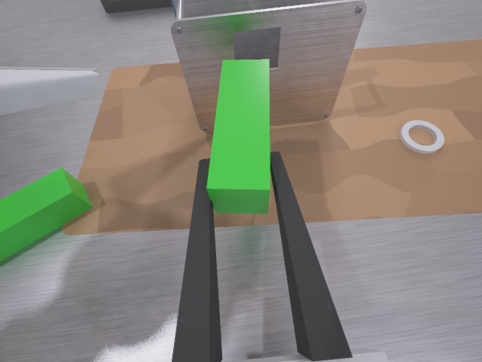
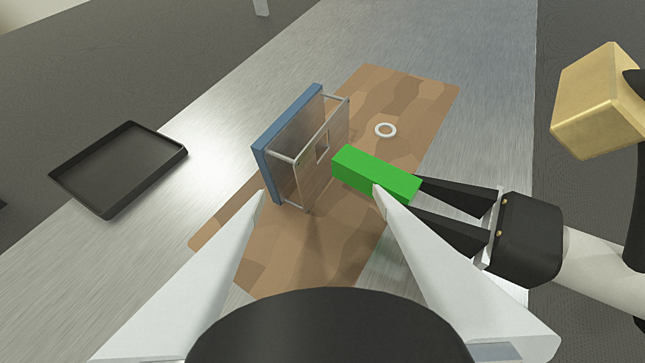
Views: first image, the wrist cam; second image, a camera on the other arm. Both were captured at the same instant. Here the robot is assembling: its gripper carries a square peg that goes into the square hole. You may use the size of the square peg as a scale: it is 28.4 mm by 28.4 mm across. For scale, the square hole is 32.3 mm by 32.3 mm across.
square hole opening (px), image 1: (256, 52)
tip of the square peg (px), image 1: (246, 78)
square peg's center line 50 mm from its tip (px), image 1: (243, 139)
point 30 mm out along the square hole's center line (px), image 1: (262, 80)
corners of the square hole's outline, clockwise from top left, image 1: (232, 32), (281, 26), (278, 69), (236, 73)
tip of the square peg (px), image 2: (339, 159)
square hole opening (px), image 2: (322, 146)
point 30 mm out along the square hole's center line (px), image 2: (345, 155)
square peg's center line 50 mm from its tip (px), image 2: (378, 180)
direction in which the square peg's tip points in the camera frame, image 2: [-0.79, -0.46, 0.41]
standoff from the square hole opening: 26.7 mm
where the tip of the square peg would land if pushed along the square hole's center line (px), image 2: (318, 152)
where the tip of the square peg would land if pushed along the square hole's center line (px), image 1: (242, 53)
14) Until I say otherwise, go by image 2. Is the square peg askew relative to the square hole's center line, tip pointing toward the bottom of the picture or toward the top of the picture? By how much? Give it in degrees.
up, 6 degrees
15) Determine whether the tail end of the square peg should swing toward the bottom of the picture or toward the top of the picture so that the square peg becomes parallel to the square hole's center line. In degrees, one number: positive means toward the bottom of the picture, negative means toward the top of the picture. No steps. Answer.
-6
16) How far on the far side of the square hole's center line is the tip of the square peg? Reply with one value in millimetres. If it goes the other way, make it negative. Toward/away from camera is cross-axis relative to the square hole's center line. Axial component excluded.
-6.5
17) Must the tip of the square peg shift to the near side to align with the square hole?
no
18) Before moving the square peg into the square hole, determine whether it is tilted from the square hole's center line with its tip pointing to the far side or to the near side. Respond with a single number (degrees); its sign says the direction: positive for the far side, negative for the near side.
5
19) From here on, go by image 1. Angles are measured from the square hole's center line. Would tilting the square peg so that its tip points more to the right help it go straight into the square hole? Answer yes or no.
no
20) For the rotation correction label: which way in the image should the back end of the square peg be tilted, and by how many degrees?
Right, 8°
